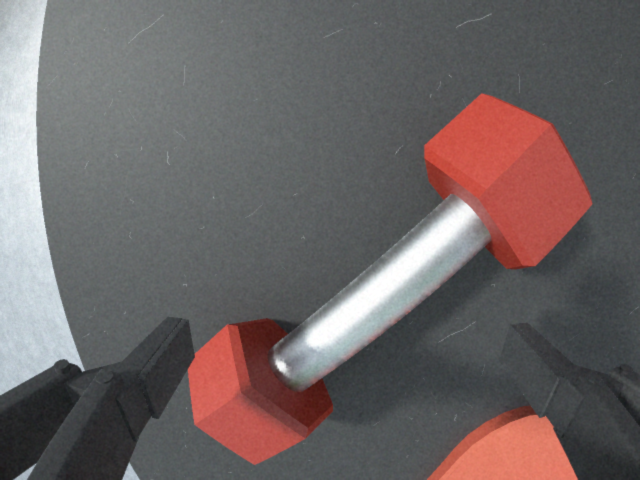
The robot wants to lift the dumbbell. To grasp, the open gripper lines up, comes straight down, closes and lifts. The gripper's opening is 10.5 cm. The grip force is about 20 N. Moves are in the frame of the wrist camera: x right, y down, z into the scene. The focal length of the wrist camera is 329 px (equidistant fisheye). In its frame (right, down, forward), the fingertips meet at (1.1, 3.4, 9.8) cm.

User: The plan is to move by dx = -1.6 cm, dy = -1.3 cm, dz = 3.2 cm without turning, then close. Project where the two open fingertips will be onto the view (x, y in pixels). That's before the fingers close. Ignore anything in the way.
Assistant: (184, 285) and (434, 293)

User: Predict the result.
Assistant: A finger hits the dumbbell on the way in.
